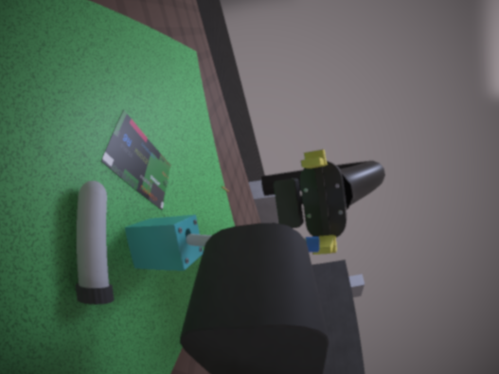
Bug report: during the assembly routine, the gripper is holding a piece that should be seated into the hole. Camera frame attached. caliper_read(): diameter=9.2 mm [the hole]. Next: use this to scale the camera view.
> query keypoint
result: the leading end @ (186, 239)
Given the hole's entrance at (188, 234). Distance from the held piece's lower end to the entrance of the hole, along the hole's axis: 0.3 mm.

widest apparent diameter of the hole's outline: 12 px
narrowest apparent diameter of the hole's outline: 6 px
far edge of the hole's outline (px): (191, 234)
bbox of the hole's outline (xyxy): [185, 228, 191, 240]
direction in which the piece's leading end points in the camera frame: [-1.00, 0.00, 0.10]
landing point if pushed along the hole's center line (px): (186, 239)
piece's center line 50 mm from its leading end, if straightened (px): (252, 234)
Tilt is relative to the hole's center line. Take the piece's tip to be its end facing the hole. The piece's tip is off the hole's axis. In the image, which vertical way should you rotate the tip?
Down
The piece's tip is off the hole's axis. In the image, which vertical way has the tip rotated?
Up
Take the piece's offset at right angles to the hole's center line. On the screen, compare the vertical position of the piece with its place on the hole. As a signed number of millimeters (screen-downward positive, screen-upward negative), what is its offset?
+3.5 mm
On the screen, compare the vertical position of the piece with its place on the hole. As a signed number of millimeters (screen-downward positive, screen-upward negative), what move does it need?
-3.5 mm
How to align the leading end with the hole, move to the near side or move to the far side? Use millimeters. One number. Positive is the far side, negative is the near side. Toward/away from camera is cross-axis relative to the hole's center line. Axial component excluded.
4.2
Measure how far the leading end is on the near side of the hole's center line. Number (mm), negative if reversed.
4.2
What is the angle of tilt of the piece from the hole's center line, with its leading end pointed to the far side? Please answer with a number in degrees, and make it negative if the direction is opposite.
-6
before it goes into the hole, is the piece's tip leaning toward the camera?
yes
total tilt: 10°
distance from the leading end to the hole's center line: 5.5 mm
